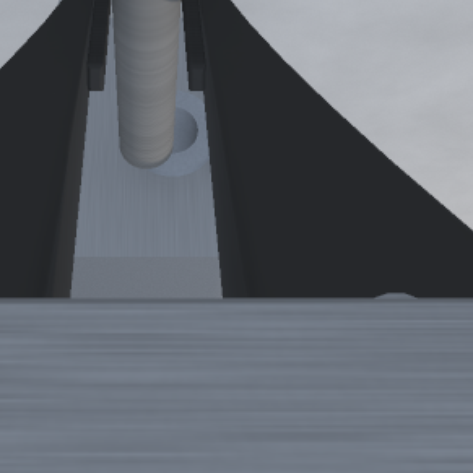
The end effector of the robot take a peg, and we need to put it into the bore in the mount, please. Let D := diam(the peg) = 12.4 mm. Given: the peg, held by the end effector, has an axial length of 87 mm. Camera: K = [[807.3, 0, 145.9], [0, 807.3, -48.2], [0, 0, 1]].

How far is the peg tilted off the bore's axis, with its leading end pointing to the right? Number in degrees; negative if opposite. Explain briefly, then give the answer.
Leading end at (146, 144)
50 mm back along its center line: (146, 13)
If it were straight, that would be at (146, 13)
The difference has a component of 0.0 px to the right
At about 5.46 px/mm, that's 0.0 / 5.46 = 0.0 mm
Its rear end leans asin(0.0 / 50) = 0° that way
=> 0
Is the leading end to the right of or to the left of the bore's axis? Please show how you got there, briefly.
Leading end at (146, 144), bore at (171, 129)
Gap along the axis ≈ 10.1 mm
Pushed straight in, it lands at (146, 164)
Its miss has a component of 24.5 px to the left
Scale that way ≈ 4.12 px/mm
Offset = 24.5 / 4.12 = 5.9 mm
=> Left
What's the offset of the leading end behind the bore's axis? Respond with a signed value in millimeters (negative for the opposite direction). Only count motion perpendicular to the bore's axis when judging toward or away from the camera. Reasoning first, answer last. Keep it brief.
Leading end at (146, 144), bore at (171, 129)
Gap along the axis ≈ 10.1 mm
Pushed straight in, it lands at (146, 164)
Its miss has a component of 35.7 px toward the viewer
Scale that way ≈ 3.75 px/mm
Offset = 35.7 / 3.75 = 9.5 mm
=> -9.5
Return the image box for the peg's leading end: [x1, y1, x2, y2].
[119, 120, 173, 168]
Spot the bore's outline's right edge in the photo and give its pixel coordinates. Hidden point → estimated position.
(197, 130)
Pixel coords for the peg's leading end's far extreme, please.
(147, 120)
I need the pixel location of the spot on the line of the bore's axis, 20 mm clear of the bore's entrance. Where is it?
(173, 86)
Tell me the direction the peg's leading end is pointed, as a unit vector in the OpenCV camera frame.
[0.00, 0.66, 0.75]
